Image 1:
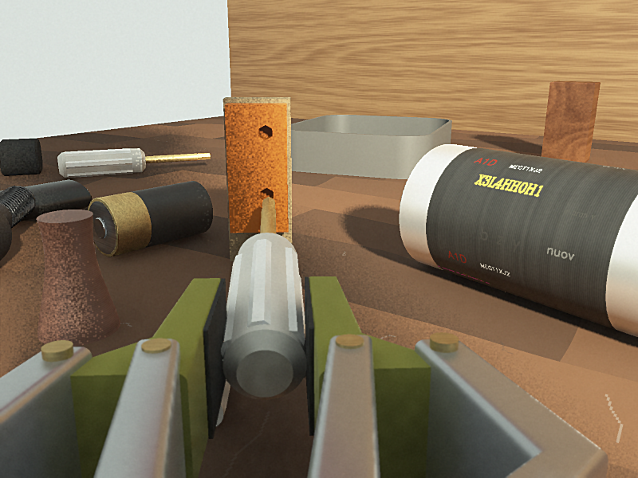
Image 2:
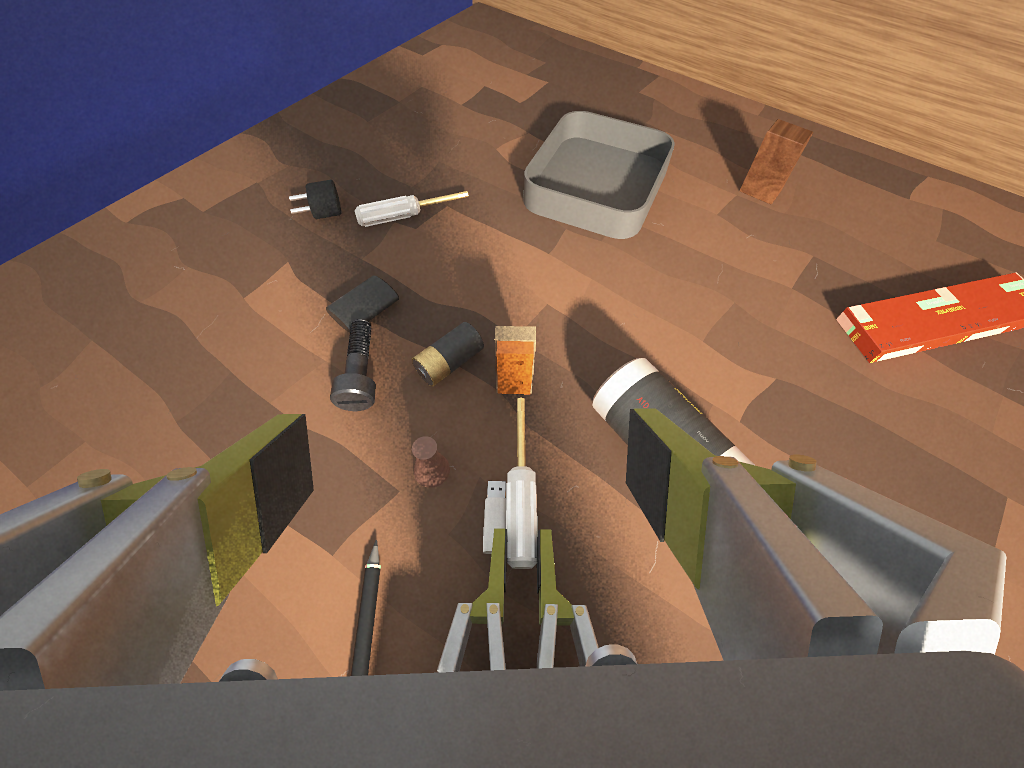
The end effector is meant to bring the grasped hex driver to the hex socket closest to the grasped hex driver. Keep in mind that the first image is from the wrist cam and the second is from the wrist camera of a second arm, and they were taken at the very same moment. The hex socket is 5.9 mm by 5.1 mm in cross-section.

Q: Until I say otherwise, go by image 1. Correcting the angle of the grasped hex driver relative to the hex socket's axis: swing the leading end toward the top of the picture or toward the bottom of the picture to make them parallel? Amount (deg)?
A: down, 5°

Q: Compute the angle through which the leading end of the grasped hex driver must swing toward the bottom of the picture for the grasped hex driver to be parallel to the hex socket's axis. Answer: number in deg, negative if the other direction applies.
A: 5
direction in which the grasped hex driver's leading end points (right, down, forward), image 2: [0.00, -0.89, 0.45]
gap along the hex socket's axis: 12.8 mm
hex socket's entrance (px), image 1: (266, 195)
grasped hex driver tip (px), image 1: (268, 202)
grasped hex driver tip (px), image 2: (520, 398)

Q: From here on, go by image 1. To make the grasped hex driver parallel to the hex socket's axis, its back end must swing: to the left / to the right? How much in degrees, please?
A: left, 1°
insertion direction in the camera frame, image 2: [0.02, -0.85, 0.53]
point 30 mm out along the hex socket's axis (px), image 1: (264, 214)
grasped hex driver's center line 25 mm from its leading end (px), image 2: (521, 433)
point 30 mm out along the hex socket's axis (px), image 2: (518, 421)
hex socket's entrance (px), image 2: (519, 382)
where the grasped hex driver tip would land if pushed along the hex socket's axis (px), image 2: (521, 382)

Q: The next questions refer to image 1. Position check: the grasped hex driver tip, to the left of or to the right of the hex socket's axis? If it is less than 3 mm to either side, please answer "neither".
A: neither

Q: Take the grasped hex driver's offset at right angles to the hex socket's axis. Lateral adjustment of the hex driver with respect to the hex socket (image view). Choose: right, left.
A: Left
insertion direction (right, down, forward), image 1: [-0.05, -0.30, 0.95]
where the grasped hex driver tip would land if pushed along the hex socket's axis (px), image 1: (269, 195)
